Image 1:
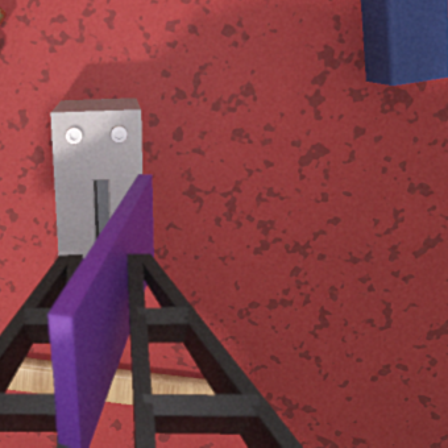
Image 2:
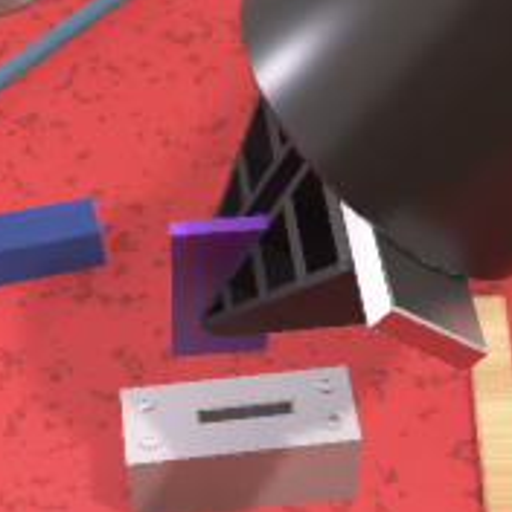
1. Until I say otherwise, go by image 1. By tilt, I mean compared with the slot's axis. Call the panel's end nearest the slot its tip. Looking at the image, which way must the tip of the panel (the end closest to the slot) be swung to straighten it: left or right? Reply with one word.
left

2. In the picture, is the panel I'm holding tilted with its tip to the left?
No

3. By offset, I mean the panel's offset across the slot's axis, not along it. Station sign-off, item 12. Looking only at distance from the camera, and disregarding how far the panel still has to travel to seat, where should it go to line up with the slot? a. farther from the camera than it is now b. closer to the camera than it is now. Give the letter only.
a

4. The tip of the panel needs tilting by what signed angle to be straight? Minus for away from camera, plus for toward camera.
-2°

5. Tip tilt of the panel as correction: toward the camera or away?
As correction, the tip should be tilted 2° away from the camera.

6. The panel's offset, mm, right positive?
10.2 mm

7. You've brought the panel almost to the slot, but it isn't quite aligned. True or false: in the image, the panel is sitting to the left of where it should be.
False

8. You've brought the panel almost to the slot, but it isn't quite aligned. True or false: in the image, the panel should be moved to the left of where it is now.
True
